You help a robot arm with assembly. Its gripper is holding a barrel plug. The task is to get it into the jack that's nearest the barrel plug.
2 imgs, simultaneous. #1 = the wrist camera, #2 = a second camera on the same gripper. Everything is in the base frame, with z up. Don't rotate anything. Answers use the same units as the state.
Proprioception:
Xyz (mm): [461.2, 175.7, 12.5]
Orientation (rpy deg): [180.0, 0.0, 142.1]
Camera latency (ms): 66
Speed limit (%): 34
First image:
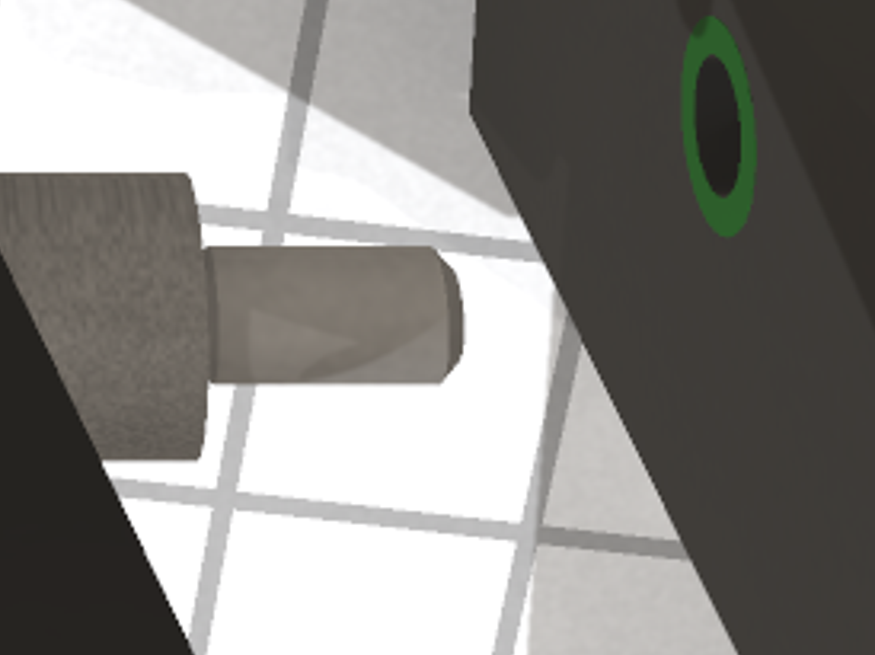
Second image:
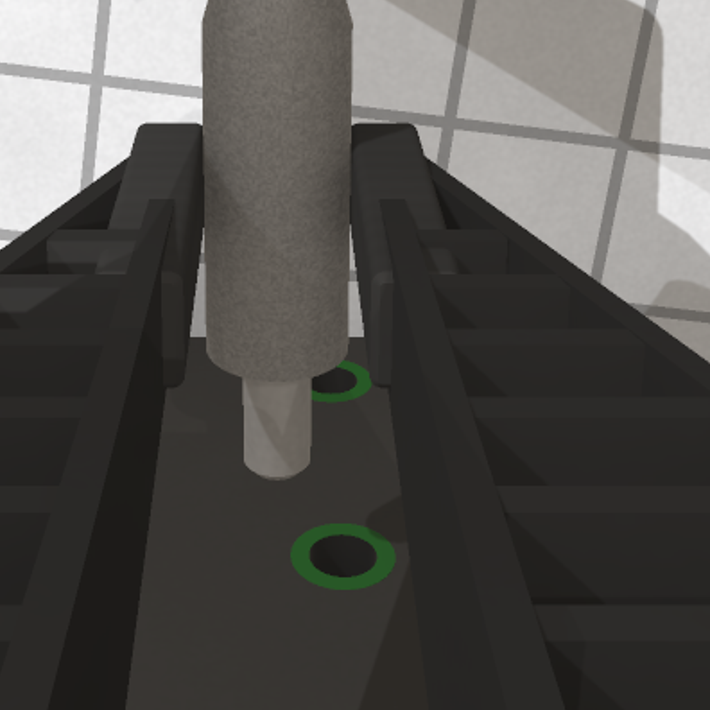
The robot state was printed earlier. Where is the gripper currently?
[461.2, 175.7, 12.5]

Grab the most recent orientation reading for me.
[180.0, 0.0, 142.1]

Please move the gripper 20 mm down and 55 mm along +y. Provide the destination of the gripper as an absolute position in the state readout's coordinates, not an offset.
[461.2, 230.7, -7.5]
